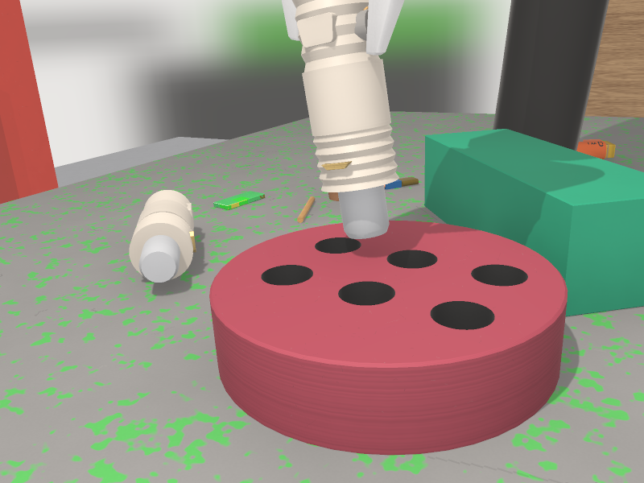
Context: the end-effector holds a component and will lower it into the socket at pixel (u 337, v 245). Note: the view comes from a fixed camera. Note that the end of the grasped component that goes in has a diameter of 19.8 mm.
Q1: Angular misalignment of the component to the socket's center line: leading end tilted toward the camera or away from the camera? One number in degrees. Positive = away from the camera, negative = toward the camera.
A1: -6
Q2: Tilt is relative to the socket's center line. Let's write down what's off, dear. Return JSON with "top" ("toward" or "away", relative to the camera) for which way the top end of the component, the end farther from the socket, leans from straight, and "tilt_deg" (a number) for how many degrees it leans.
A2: {"top": "away", "tilt_deg": 6}
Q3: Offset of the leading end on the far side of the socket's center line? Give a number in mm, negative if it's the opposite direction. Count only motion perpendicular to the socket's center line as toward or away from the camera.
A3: -12
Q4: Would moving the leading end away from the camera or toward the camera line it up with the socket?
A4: Away
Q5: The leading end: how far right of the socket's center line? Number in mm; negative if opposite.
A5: 13
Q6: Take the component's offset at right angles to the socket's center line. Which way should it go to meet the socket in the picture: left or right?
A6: Left
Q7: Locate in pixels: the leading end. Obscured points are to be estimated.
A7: (367,233)
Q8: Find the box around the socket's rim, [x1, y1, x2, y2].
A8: [314, 237, 361, 253]
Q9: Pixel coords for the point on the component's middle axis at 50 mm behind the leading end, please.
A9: (349,117)
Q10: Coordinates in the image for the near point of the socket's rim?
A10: (337,253)
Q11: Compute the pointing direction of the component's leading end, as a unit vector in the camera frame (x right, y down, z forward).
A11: [0.16, 0.96, 0.24]
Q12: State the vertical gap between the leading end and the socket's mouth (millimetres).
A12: 9 mm
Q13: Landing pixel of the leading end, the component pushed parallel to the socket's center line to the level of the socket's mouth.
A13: (368,253)
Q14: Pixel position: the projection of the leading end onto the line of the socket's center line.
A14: (337,225)
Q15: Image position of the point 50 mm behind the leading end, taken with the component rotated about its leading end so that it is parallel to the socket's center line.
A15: (364,116)
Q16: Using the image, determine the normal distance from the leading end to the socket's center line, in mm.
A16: 18 mm
